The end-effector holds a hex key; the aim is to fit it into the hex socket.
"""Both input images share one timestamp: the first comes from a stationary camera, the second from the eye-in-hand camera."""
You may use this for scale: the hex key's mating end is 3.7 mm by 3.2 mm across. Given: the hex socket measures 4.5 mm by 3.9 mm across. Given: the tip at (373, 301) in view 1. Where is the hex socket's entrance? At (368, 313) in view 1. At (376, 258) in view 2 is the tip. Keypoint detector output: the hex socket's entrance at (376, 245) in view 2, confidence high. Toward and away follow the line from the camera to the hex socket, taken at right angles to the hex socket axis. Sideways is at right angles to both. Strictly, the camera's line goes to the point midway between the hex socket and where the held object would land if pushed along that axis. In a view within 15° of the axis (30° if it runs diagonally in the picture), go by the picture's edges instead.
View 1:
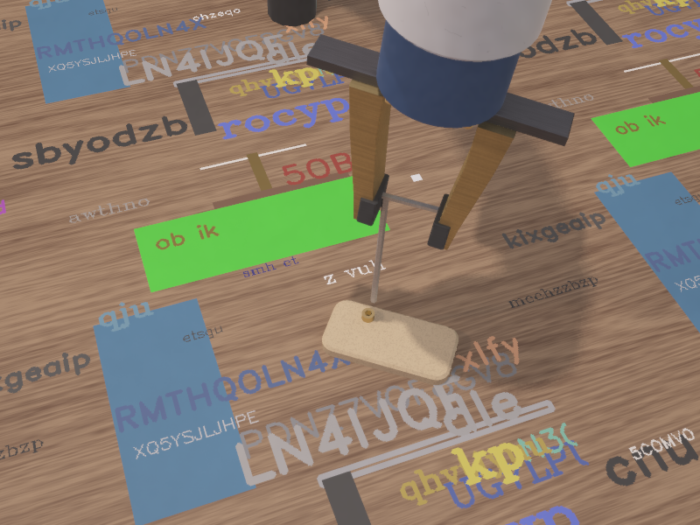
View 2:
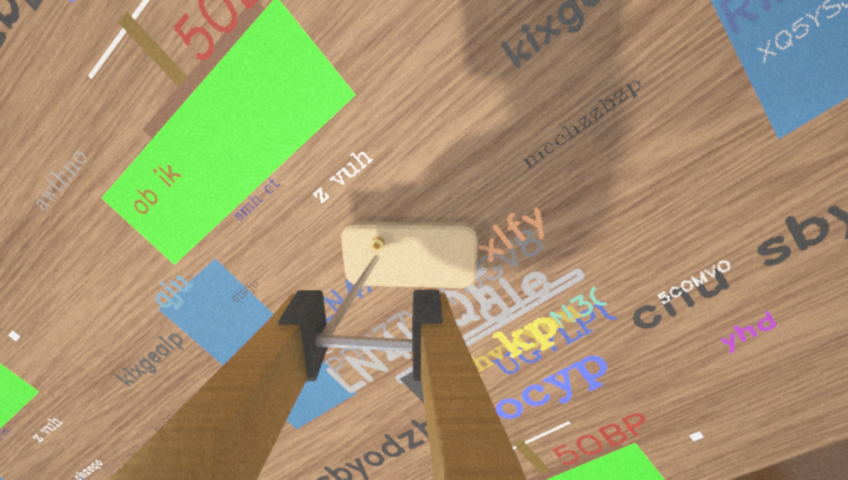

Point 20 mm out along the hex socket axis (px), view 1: (369, 292)
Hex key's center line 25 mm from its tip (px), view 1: (377, 270)
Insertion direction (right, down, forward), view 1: [-0.03, 0.63, 0.77]
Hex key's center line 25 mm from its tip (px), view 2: (364, 275)
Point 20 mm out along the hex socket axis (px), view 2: (368, 261)
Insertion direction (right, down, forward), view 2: [0.09, -0.37, 0.92]
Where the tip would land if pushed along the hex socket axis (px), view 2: (381, 247)
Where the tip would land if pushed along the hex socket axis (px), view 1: (372, 315)

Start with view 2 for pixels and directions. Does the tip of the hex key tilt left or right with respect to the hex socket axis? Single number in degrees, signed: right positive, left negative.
2.8

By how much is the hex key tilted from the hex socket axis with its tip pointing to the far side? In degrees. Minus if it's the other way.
5.6

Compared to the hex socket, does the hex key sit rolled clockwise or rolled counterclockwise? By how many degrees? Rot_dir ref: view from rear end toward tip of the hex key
Can't tell exactly from this view: probably between 31.0° clockwise and 9.0° counterclockwise. I'd look again from closer, or from another side.
